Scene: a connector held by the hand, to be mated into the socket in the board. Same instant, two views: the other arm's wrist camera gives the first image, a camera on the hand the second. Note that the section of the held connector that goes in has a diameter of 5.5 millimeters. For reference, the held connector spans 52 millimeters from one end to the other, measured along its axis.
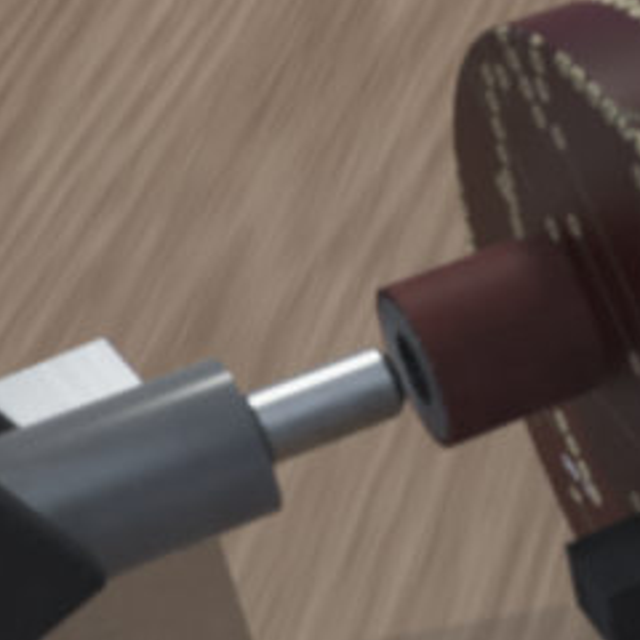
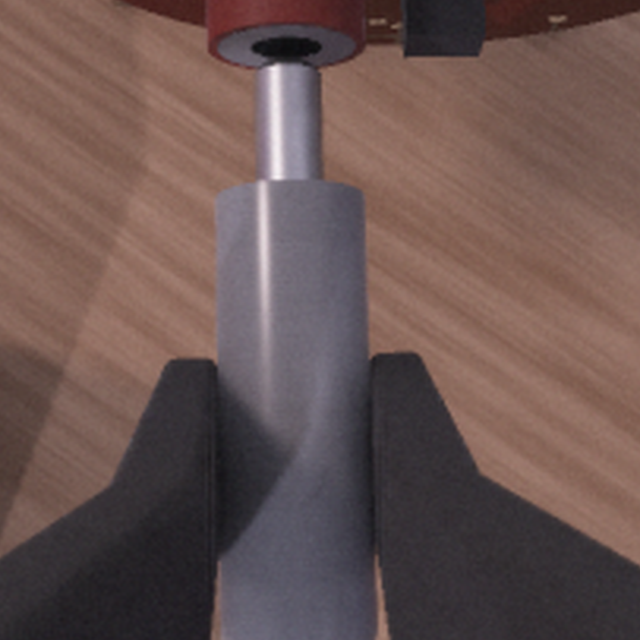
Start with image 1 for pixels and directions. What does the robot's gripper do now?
It's lined up and straight, so guide it straight in.
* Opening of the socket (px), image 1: (413, 368)
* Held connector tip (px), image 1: (395, 377)
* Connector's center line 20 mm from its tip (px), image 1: (118, 483)
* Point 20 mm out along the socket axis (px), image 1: (139, 473)
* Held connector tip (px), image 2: (287, 65)
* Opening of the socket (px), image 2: (286, 47)
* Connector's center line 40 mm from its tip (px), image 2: (298, 570)
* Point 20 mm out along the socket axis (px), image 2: (292, 290)
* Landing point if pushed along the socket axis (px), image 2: (286, 48)
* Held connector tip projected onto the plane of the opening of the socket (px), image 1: (414, 370)
